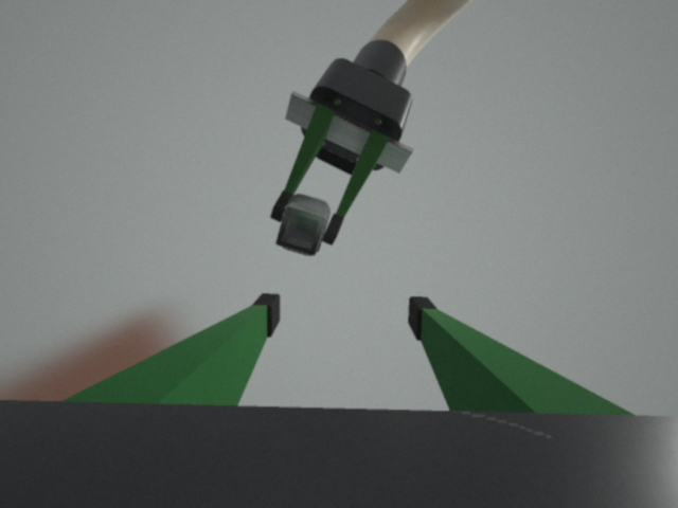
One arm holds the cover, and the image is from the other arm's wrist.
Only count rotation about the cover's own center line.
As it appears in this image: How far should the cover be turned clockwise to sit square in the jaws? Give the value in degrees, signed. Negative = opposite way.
8

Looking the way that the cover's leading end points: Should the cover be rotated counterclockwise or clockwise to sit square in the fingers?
counterclockwise

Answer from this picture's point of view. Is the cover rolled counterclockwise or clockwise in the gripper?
counterclockwise

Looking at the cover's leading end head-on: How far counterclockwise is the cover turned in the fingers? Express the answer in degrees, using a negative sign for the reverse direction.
8
